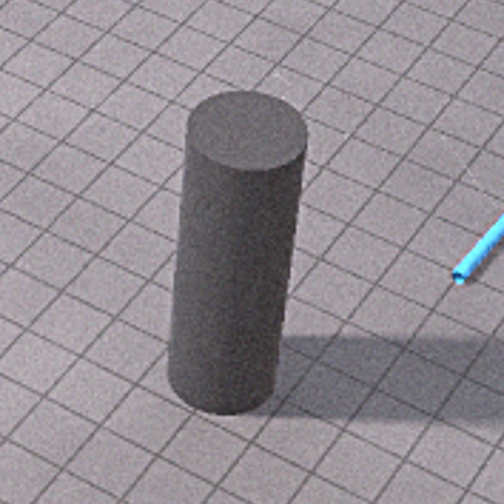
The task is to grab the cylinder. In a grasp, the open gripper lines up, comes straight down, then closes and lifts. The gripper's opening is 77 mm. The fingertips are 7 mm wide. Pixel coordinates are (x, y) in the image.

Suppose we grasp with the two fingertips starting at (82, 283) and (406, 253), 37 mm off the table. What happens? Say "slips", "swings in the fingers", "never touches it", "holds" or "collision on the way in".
holds
